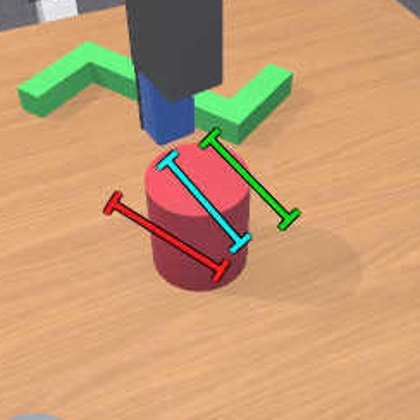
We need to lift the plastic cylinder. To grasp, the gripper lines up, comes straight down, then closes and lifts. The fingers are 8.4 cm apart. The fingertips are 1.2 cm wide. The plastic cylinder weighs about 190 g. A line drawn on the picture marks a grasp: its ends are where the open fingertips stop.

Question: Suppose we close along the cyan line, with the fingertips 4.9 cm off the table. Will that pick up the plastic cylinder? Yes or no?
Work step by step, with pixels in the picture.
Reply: Open fingertips: [167, 160] and [240, 243]
Way in: clear.
The fingers overlap it by 2.0 cm from their tips.
Width at the pads: 6.1 cm
Once gripped, the pads press on it head-on.
Weight: about 190 g
Center of mass: [199, 218], 0.3 cm horizontally from the middle of where it's gripped
The pads can hold that.
Answer: Yes
